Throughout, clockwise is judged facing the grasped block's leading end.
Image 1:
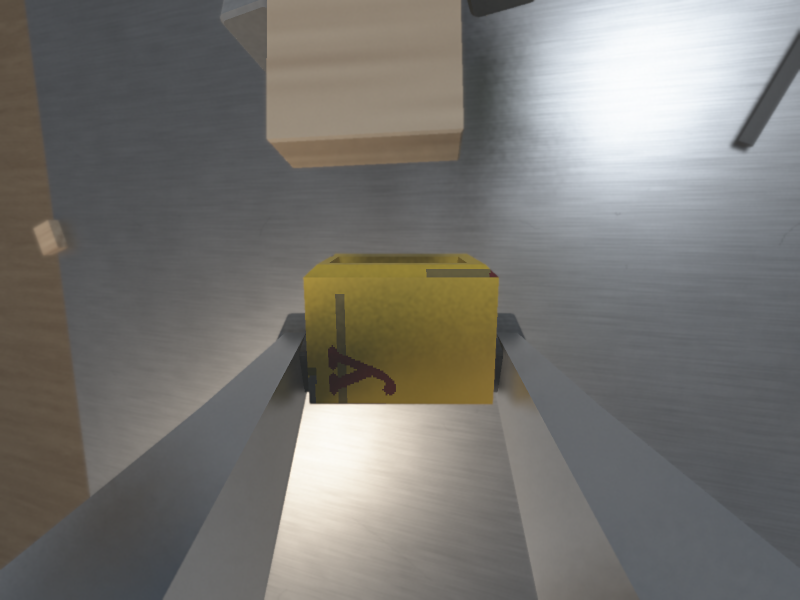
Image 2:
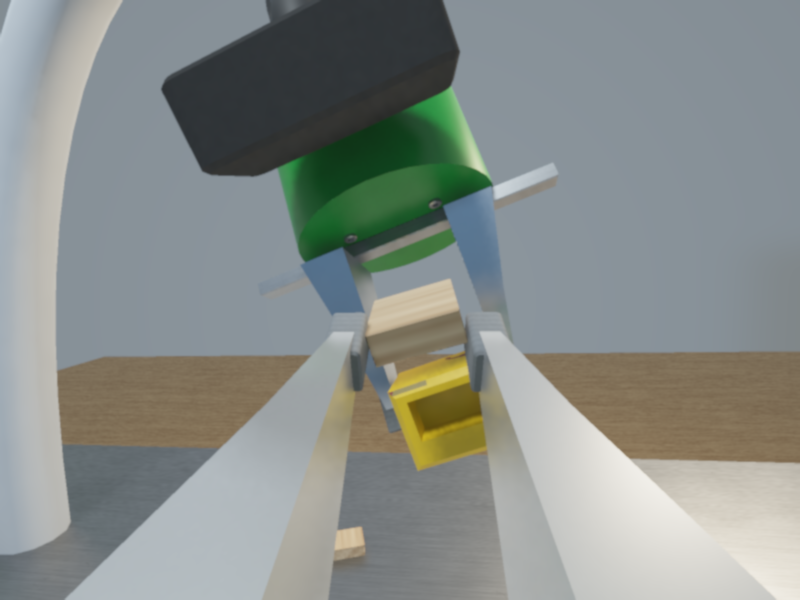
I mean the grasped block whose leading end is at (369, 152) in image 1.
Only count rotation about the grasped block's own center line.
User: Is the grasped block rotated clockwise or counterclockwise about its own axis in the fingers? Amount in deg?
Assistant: Clockwise, 17°

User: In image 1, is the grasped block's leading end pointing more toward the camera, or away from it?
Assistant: Toward
